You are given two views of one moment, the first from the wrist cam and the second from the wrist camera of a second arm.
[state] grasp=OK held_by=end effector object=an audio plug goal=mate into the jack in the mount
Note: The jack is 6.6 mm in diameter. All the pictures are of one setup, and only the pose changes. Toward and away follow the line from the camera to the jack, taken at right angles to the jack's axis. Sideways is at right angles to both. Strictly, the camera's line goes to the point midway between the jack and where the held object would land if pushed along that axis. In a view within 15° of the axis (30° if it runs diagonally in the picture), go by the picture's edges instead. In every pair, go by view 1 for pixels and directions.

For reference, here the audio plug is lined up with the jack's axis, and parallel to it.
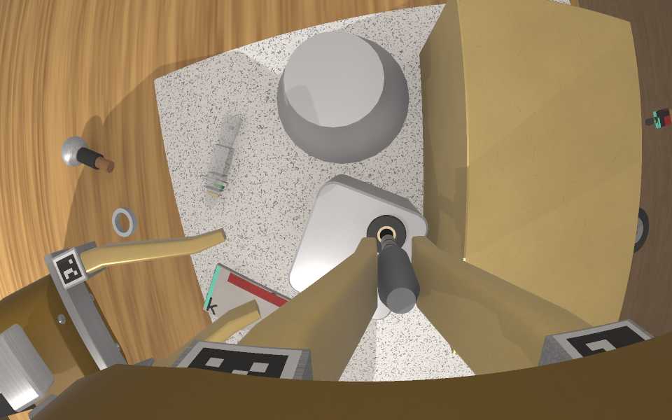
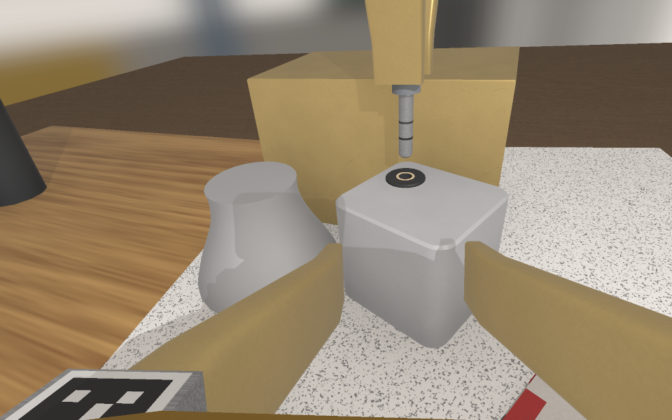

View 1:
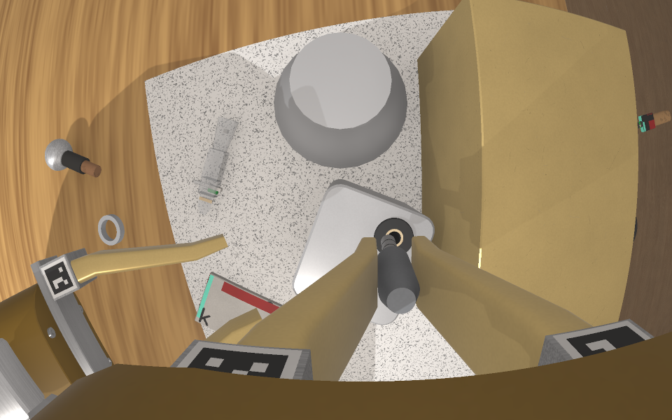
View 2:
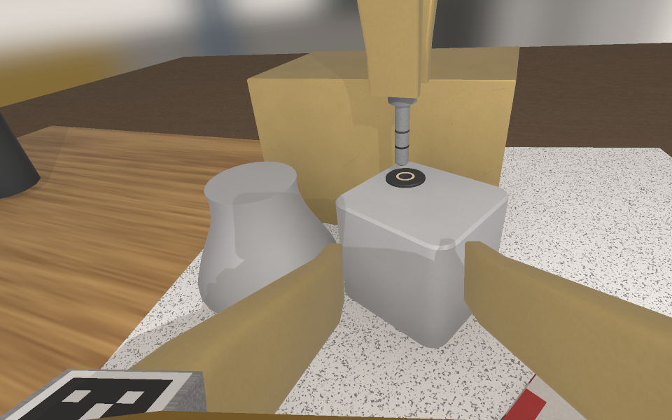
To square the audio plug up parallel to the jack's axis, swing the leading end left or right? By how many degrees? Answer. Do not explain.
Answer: Left, 4°
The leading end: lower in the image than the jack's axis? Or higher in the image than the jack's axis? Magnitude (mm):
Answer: Higher, 1 mm
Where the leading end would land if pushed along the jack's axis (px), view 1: (385, 236)
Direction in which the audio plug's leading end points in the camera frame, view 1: [0.09, -0.17, 0.98]

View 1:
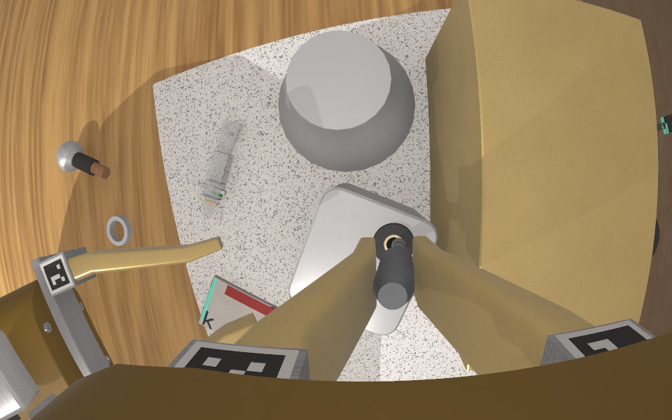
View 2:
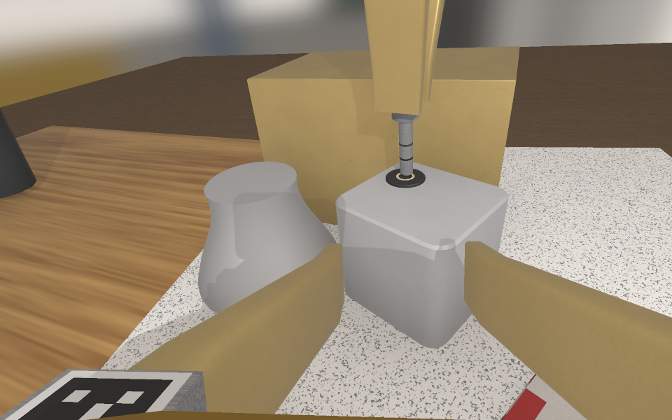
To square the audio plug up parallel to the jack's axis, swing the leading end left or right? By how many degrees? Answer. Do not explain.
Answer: Left, 7°
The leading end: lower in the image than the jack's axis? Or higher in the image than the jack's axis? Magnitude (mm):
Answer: 0 mm
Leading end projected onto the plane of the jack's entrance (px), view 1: (398, 244)
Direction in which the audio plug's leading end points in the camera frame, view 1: [0.21, -0.12, 0.97]

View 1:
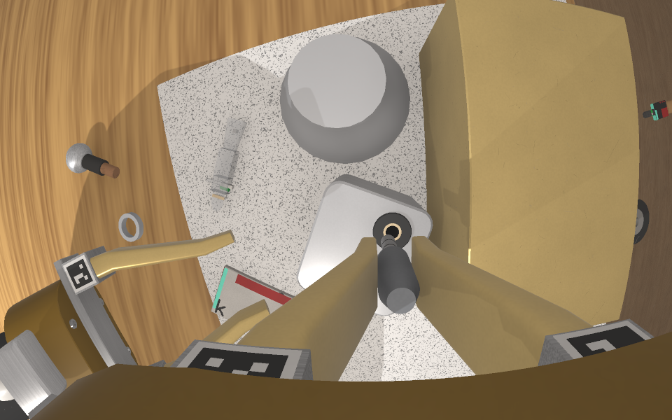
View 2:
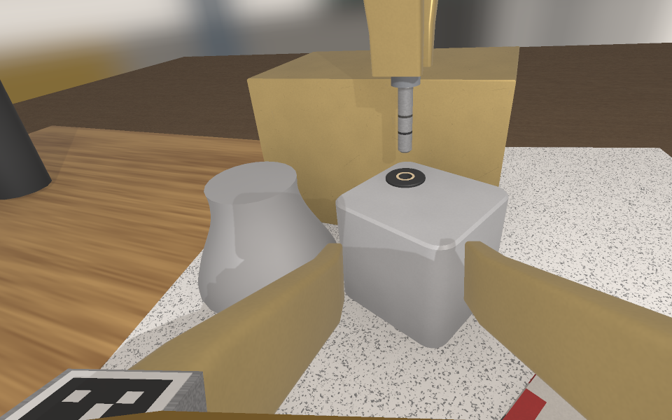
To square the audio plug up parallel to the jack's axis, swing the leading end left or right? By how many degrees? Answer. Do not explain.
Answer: 0°
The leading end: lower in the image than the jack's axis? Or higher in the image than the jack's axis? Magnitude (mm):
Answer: Lower, 1 mm
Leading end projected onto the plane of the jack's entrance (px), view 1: (386, 233)
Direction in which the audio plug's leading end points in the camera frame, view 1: [0.09, -0.17, 0.98]

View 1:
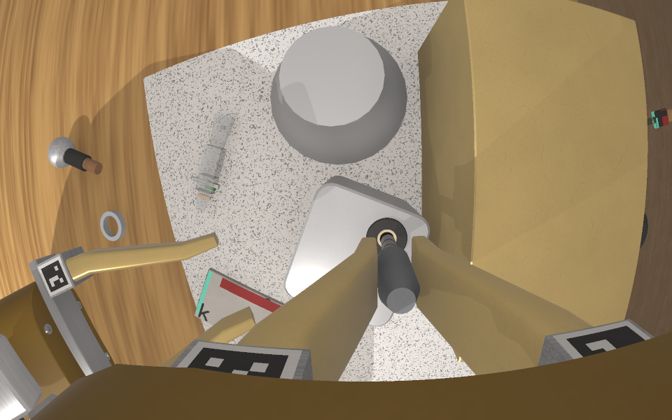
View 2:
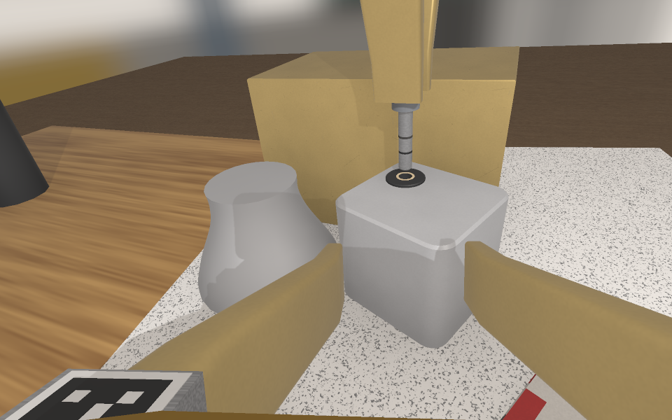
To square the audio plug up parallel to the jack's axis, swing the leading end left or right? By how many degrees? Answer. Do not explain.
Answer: Left, 2°
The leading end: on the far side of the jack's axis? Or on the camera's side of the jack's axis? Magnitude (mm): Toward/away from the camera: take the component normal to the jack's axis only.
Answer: 0 mm
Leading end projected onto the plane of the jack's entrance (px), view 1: (387, 238)
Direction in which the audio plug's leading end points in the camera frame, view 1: [0.09, -0.17, 0.98]

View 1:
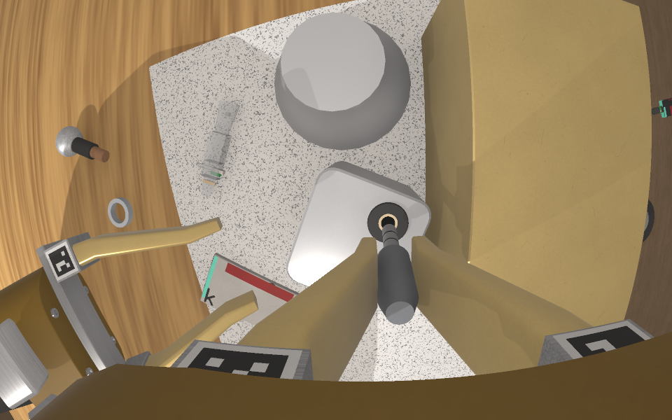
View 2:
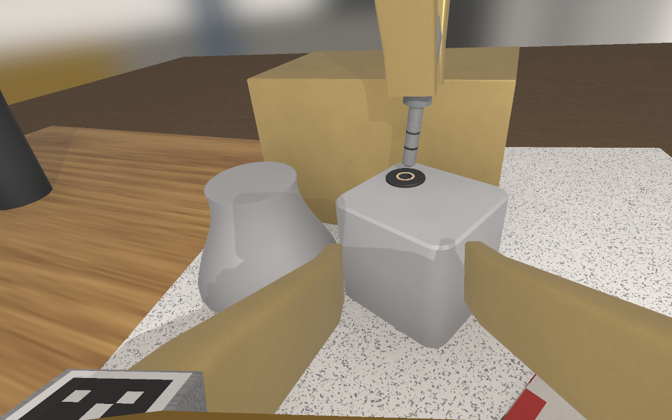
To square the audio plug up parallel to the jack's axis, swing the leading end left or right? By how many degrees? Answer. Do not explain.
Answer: 0°
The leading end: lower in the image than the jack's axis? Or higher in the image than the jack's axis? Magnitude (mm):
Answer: Lower, 1 mm
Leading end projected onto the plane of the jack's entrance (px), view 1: (388, 226)
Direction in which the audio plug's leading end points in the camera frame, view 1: [0.10, -0.31, 0.95]
